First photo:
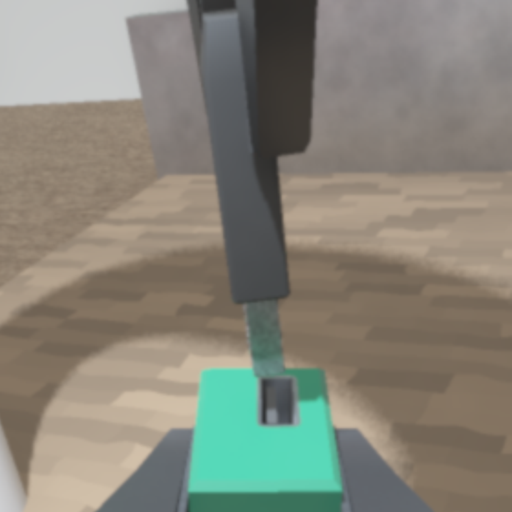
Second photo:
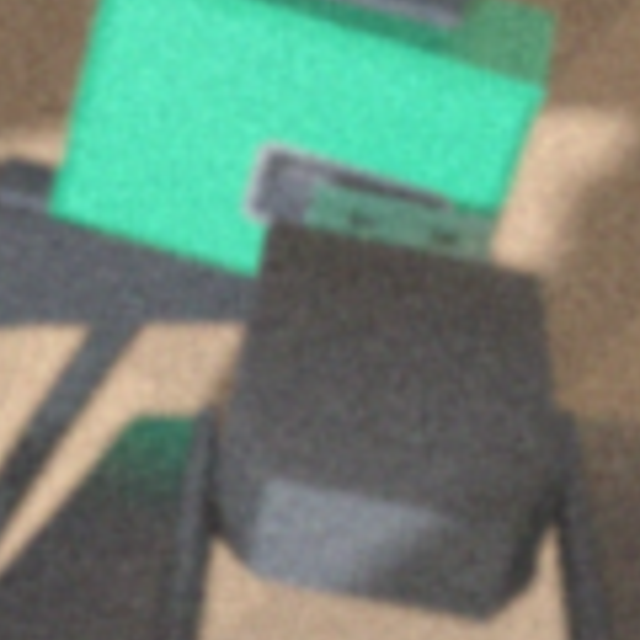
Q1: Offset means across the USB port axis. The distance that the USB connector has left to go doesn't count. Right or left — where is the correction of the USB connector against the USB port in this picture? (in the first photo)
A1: Right

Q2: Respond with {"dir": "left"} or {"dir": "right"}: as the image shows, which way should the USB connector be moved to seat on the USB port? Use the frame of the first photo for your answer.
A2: {"dir": "right"}

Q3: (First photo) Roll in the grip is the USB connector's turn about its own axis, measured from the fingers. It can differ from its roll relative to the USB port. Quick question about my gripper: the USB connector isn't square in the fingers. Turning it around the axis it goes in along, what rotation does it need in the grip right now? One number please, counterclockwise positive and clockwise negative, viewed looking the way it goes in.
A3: 11°

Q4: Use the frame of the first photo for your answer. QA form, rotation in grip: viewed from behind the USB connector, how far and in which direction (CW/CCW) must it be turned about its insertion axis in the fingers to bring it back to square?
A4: 11° CCW

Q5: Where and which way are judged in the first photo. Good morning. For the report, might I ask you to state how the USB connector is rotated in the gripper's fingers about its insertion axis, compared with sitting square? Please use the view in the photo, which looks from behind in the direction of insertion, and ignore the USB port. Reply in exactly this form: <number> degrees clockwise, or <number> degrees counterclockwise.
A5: 11 degrees clockwise

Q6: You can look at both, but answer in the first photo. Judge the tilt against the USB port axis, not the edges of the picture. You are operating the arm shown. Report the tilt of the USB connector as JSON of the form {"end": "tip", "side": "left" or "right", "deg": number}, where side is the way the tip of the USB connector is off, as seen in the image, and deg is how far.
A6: {"end": "tip", "side": "right", "deg": 6}

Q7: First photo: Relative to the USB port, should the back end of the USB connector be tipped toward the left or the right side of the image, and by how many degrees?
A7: Toward the right side, 6 degrees

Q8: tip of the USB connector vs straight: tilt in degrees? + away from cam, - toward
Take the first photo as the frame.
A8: -3°

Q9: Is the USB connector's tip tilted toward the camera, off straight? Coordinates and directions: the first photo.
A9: Yes.

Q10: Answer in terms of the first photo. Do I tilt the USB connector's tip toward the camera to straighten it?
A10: No.

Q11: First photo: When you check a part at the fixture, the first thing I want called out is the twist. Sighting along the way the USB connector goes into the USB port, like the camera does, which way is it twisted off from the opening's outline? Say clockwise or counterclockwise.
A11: counterclockwise

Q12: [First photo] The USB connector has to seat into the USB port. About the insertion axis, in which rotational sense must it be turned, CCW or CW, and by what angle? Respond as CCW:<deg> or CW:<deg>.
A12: CW:4

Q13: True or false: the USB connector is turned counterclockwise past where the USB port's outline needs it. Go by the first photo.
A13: True

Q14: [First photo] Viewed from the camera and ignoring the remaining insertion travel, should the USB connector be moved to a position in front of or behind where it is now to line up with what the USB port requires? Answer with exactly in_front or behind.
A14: in_front
